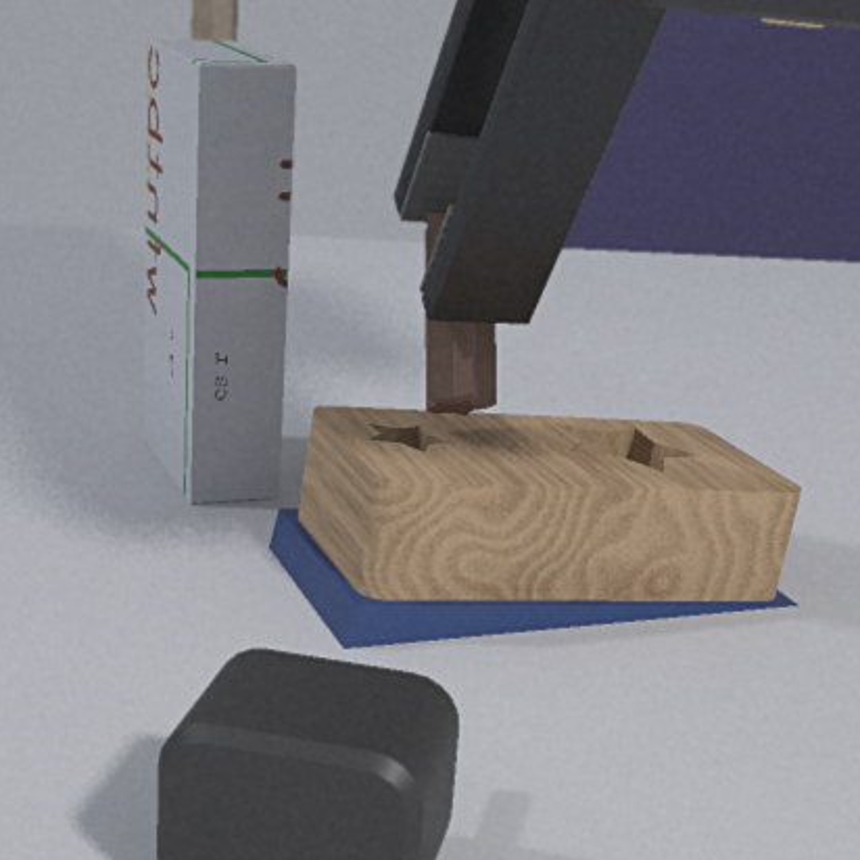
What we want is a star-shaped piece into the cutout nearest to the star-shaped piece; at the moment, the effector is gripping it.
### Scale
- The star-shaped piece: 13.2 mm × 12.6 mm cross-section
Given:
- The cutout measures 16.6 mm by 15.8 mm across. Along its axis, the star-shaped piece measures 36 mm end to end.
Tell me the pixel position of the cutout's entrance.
(407, 436)

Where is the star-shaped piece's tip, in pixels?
(458, 408)

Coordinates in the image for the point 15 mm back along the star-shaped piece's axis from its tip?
(457, 328)

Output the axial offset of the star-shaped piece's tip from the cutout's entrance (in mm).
5.8 mm

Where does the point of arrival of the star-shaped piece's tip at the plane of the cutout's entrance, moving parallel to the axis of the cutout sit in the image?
(453, 439)

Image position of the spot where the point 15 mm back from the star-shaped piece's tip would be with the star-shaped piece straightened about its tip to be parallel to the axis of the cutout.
(472, 326)

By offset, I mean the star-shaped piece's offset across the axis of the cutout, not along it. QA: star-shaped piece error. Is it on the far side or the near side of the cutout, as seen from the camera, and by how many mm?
Far side, 3.4 mm

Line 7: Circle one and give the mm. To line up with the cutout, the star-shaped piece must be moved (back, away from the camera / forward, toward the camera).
Forward, toward the camera, 3.4 mm

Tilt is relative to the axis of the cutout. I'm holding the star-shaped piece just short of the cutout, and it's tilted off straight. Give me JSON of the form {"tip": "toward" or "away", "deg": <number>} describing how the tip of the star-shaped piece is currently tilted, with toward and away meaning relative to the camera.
{"tip": "toward", "deg": 32}

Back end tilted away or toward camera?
away

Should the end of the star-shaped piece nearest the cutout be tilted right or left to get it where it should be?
left

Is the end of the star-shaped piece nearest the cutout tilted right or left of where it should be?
right

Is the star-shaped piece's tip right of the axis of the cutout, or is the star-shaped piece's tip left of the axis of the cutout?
Right

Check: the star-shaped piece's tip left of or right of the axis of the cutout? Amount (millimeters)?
Right, 8.2 mm

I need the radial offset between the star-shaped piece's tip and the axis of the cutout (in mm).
8.9 mm

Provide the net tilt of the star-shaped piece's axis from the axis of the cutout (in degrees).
33 degrees
